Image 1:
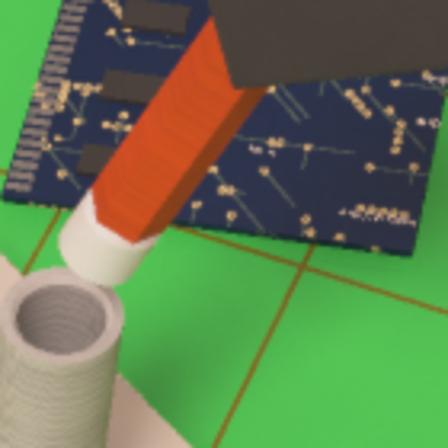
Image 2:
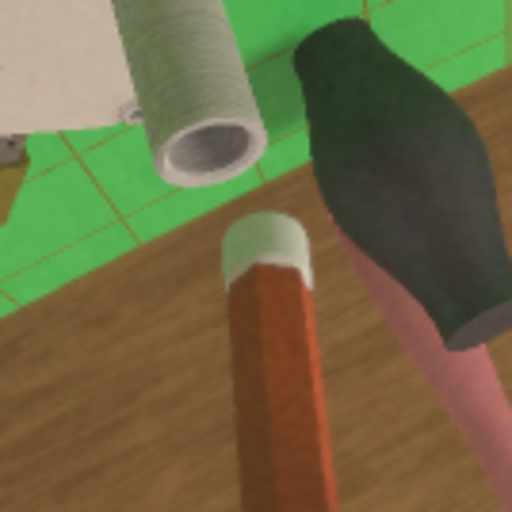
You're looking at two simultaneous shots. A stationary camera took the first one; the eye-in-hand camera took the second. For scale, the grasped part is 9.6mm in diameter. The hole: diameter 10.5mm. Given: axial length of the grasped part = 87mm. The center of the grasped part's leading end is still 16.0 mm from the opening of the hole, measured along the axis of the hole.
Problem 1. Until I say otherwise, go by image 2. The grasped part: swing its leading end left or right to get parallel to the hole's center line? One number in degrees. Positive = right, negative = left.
-8
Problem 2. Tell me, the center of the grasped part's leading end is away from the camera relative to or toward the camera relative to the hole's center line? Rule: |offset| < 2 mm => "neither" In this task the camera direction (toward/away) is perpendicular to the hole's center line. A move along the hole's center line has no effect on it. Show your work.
Image 2: leading end at (264, 237), hole at (211, 153)
Image 1: leading end at (94, 256), hole at (62, 314)
Let g be the gap along the axis, d the offset away from image 2's camera, and s the offset to the right in image 2
s ≈ 3.1 mm
In image 2 it looks 11.0 mm out along the axis: 0.84 g + 0.55 d - 0.01 s = 11.0
In image 1 it looks 2.7 mm across the axis (right is positive): -0.91 d - 0.41 s = 2.7
Solving: g = 16.0 mm, d = -4.4 mm
Final answer: toward
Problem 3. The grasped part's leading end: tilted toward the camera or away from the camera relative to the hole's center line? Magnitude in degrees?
18° away
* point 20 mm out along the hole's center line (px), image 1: (76, 199)
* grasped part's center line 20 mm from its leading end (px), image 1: (171, 147)
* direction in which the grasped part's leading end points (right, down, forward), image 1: [-0.52, 0.70, 0.49]
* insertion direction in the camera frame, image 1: [-0.20, 0.78, 0.59]
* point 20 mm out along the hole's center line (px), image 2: (252, 291)
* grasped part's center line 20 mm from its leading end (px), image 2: (276, 369)
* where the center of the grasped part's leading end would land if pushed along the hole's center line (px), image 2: (229, 126)
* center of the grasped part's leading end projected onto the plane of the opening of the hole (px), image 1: (81, 347)
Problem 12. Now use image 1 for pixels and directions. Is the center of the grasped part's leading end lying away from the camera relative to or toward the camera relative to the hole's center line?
toward
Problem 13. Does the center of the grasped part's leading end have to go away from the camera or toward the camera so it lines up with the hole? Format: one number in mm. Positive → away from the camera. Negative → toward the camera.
4.6
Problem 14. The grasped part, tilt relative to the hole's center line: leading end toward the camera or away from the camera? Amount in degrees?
1° toward
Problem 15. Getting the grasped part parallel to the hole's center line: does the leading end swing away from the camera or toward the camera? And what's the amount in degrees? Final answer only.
1° away
